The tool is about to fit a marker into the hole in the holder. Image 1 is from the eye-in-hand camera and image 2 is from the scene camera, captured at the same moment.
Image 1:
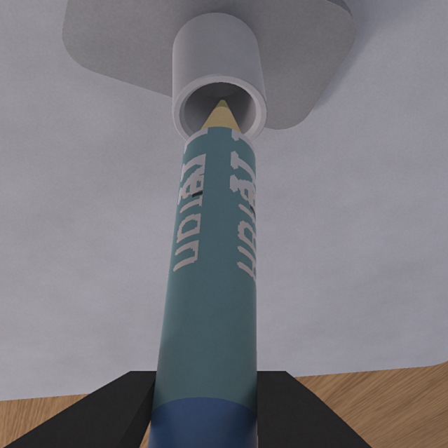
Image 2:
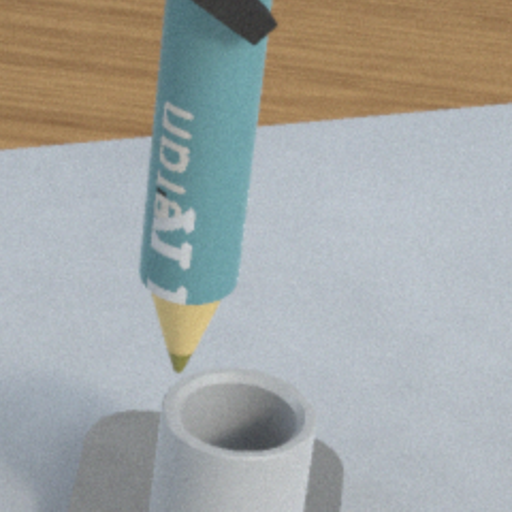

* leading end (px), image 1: (222, 102)
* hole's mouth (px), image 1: (220, 116)
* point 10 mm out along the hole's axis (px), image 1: (222, 140)
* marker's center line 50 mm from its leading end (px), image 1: (213, 253)
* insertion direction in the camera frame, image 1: [-0.08, -0.80, 0.59]
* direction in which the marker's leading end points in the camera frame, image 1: [0.00, -0.78, 0.62]
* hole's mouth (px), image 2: (239, 411)
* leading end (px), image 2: (178, 369)
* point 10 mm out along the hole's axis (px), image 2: (245, 363)
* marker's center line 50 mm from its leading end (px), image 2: (204, 130)
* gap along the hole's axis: 9.9 mm
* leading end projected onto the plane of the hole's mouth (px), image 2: (172, 417)
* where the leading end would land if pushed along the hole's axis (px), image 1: (220, 79)
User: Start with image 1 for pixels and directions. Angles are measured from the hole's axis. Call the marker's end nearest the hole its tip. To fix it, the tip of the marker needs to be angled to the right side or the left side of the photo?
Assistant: It needs to be angled to the left side.
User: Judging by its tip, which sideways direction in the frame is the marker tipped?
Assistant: Right
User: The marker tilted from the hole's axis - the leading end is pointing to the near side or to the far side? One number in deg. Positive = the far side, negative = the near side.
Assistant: 3
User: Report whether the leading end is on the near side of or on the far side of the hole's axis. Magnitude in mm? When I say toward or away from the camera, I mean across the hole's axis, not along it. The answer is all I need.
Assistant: near side, 12.0 mm
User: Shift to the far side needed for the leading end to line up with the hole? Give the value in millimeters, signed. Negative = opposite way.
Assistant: 12.0
